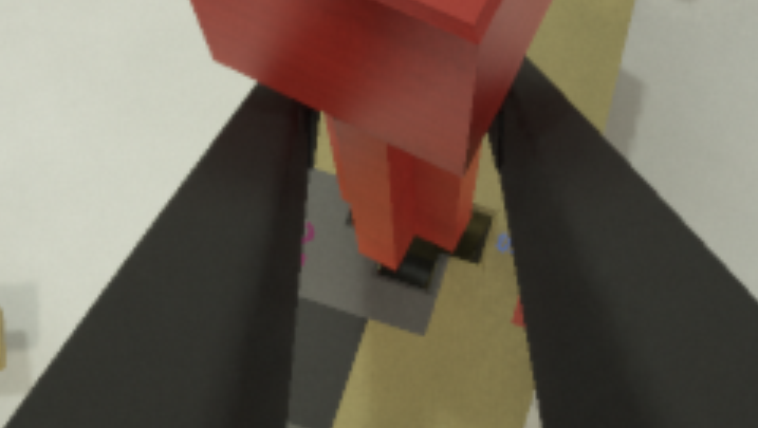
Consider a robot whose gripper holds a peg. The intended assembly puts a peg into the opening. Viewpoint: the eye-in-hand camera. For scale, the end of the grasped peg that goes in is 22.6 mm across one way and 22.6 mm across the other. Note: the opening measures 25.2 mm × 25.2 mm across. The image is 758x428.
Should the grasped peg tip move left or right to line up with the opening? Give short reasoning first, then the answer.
Bottom at (406, 210), opening at (423, 218)
Gap along the axis ≈ 4.0 mm
Pushed straight in, it lands at (404, 216)
Its miss has a component of 18.9 px left
Scale that way ≈ 5.35 px/mm
Offset = 18.9 / 5.35 = 3.5 mm
So: right

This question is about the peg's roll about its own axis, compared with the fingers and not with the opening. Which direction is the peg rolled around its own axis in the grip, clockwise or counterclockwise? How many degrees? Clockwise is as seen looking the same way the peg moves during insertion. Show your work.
Across its bottom, its midline runs from (356, 186) to (456, 233)
Square in the fingers, that would run from (350, 210) to (461, 209)
So it's rolled about 27° clockwise
So: clockwise, 27°

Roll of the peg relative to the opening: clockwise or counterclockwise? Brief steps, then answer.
Across its bottom, its midline runs from (356, 186) to (456, 233)
Matched to the opening, that would run from (353, 194) to (459, 225)
So it's rolled about 10° clockwise
So: clockwise

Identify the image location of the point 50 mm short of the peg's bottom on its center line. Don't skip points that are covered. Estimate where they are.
(402, 105)

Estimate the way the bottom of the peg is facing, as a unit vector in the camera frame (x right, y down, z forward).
[0.04, 0.43, 0.90]

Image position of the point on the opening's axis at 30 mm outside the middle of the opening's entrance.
(442, 168)

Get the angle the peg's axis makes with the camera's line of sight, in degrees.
17°

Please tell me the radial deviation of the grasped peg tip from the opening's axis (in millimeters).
3.6 mm
